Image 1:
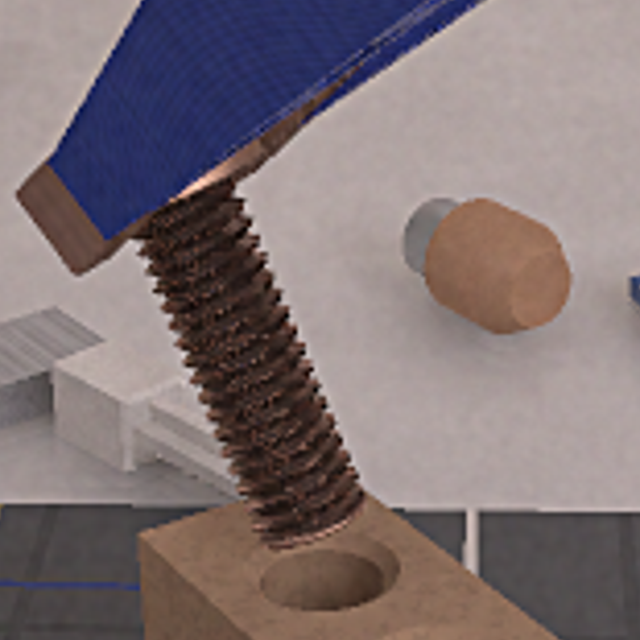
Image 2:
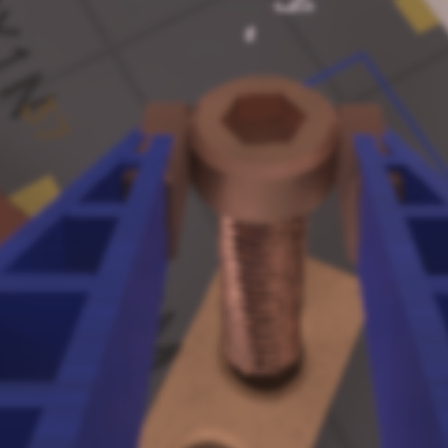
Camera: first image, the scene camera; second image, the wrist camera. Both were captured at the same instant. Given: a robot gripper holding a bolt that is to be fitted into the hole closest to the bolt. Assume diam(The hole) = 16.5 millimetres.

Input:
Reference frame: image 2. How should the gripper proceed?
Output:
Tilt the bolt's top 24 deg down in the image, pivoting on its tip. Move the bolt 0.1 cm right. Then guide it straight in.
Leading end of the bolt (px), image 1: [314, 524]
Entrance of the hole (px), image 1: [321, 569]
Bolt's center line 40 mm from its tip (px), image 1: [197, 242]
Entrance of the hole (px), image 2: [266, 350]
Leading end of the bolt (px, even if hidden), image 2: [261, 342]
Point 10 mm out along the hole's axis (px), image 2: [267, 339]
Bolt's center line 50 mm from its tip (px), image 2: [263, 160]
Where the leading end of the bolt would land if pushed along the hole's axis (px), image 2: [261, 349]
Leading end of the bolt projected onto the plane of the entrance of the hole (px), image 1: [316, 572]
